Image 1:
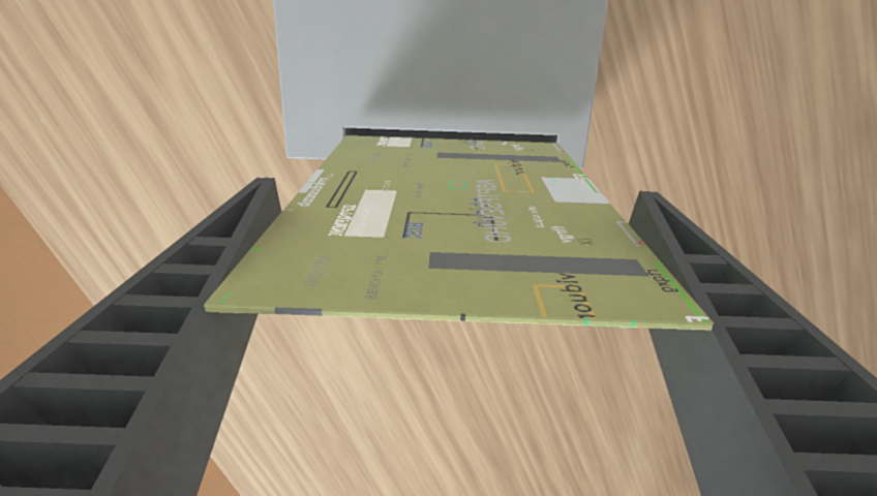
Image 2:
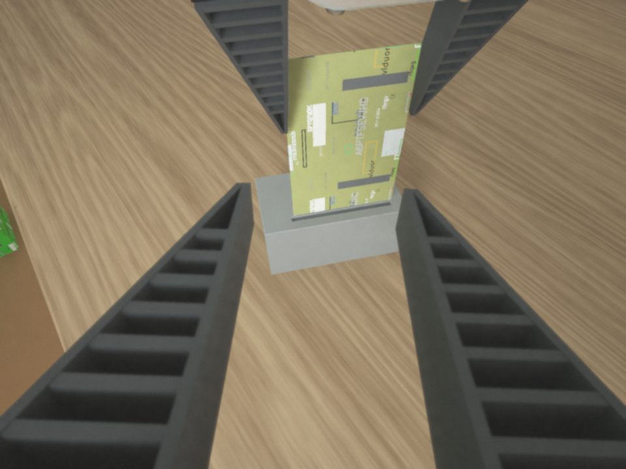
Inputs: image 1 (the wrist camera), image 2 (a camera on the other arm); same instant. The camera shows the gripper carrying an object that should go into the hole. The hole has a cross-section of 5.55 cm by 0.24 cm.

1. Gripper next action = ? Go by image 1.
It's lined up and straight, so slide it straight in.
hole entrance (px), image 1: (451, 136)
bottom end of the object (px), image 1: (451, 141)
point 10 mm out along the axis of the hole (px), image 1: (451, 144)
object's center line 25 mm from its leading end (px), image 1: (452, 166)
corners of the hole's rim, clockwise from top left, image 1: (344, 127), (558, 135), (556, 144), (344, 137)
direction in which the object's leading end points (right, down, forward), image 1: [0.02, -0.40, 0.92]
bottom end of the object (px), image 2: (342, 206)
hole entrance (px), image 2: (341, 210)
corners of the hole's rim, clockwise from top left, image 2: (291, 217), (389, 201), (391, 204), (292, 220)
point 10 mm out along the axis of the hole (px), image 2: (342, 198)
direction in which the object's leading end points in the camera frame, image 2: [0.01, 0.62, 0.78]
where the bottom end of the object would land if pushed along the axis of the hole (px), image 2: (342, 211)
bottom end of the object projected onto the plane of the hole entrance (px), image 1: (451, 138)
